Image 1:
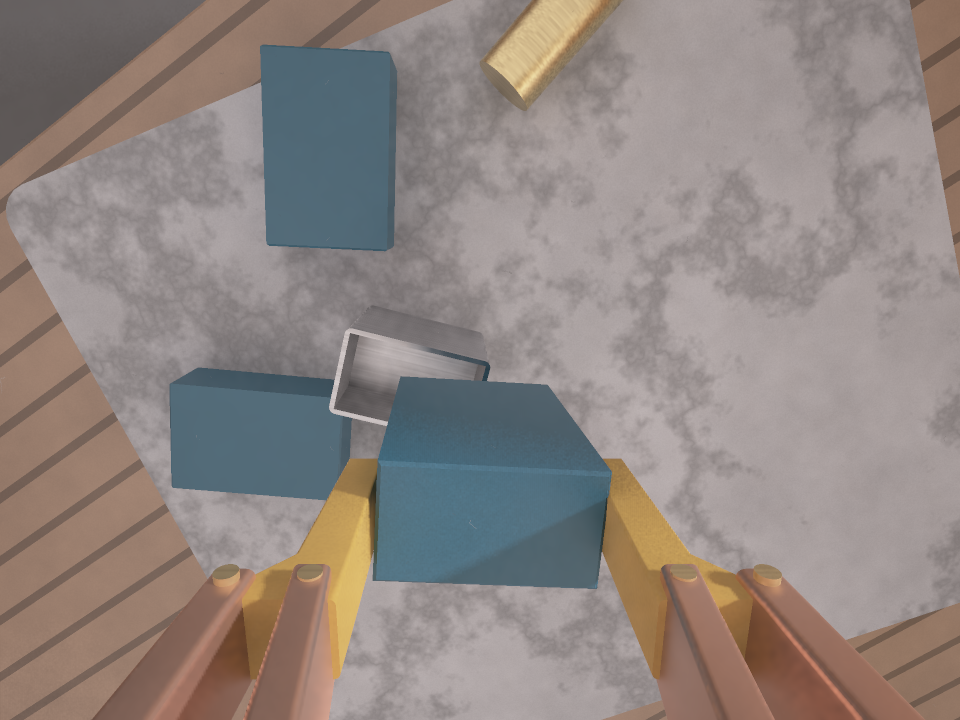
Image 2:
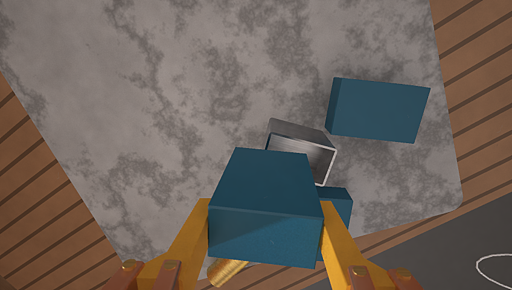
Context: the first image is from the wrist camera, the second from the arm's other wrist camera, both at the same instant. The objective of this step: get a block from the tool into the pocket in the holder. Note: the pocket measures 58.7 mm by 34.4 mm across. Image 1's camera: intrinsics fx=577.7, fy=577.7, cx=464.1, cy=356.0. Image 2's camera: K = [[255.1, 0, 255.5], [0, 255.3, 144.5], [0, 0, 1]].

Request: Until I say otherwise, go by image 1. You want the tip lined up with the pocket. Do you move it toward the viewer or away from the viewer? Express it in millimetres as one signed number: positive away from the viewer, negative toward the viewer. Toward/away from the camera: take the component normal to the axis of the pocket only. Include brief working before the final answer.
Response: Image 1: tip at (471, 419), pocket at (409, 387)
Image 2: tip at (269, 167), pocket at (297, 160)
Let g be the gap along the axis, d the offset away from image 1's camera, and s the offset to the right in image 1
s ≈ 26.1 mm
In image 1 it looks 5.5 mm out along the axis: 0.3 g + 0.94 d - 0.17 s = 5.5
In image 2 it looks 0.1 mm out along the axis: 0.37 g - 0.86 d - 0.36 s = 0.1
Solving: g = 28.8 mm, d = 1.4 mm
Answer: -1.4
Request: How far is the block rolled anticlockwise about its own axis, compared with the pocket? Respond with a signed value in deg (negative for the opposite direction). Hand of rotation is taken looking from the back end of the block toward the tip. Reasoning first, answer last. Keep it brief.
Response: Across its tip, its midline runs from (401, 415) to (540, 422)
Matched to the pocket, that would run from (403, 403) to (538, 434)
So it's rolled about 10° anticlockwise
Answer: +10
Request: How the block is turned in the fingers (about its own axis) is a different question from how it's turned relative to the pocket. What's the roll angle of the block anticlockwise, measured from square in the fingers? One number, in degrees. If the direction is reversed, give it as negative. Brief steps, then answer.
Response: Across its tip, its midline runs from (401, 415) to (540, 422)
Square in the fingers, that would run from (401, 420) to (541, 418)
So it's rolled about 4° clockwise
Answer: -4
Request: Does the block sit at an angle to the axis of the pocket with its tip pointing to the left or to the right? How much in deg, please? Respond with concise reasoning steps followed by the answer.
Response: Tip at (471, 419)
50 mm back along its center line: (480, 471)
If it were straight, that would be at (476, 476)
The difference has a component of 4.3 px to the right
At about 3.37 px/mm, that's 4.3 / 3.37 = 1.3 mm
Its back end leans asin(1.3 / 50) = 1° that way, so its tip points to the left
Answer: left, 1°
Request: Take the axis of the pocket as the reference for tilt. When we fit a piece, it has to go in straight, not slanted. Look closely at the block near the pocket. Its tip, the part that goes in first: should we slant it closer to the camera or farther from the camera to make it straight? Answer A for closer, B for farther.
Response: A
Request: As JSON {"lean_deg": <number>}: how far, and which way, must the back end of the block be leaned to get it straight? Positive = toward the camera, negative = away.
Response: {"lean_deg": -2}
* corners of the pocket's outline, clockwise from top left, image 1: (349, 332), (485, 366), (465, 440), (333, 409)
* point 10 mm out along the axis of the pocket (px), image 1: (407, 394)
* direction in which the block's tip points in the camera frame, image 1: [-0.04, -0.20, 0.98]
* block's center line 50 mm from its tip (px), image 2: (266, 201)
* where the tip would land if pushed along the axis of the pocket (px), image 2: (269, 155)
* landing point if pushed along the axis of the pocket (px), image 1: (469, 396)
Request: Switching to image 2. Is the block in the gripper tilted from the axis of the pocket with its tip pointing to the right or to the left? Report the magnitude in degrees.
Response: right, 2°
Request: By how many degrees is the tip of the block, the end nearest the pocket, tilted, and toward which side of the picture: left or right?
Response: 2° to the right
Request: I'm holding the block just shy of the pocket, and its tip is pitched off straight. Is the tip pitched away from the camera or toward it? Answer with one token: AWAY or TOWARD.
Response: TOWARD
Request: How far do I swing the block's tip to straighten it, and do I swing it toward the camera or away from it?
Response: 2°, away from the camera
